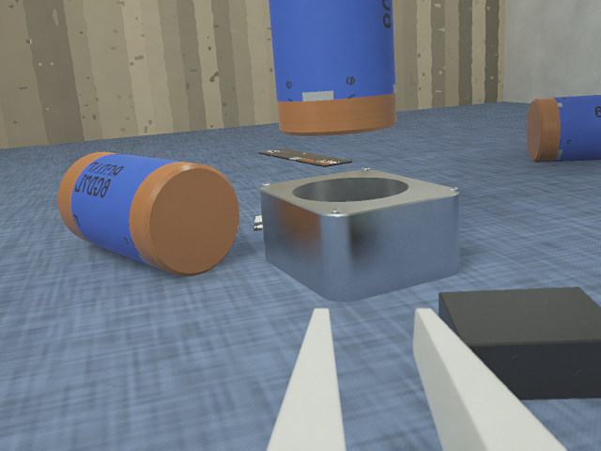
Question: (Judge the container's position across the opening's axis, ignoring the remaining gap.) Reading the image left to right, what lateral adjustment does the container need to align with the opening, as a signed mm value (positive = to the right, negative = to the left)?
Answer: +4.5 mm
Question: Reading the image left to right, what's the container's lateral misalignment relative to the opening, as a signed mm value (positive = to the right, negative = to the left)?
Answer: -4.5 mm
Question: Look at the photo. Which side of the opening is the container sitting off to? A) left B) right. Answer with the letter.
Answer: A
